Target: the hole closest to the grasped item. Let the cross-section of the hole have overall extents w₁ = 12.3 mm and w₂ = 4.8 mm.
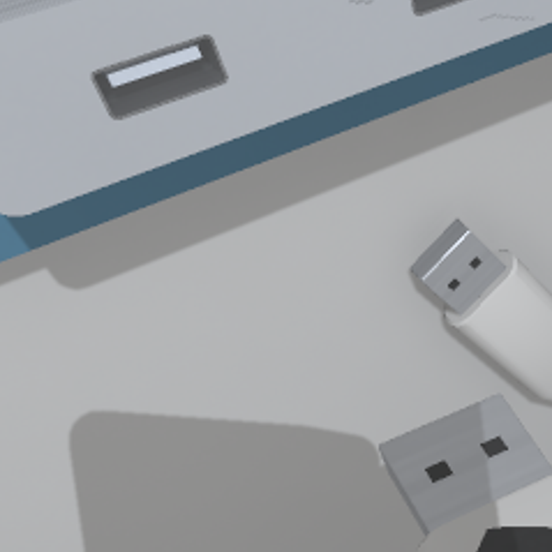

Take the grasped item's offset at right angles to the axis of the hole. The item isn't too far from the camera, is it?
Yes, it is.

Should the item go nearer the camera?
Yes

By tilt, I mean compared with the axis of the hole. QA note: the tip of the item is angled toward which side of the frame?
Right

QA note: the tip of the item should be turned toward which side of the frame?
Left

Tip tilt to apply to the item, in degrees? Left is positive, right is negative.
+6°
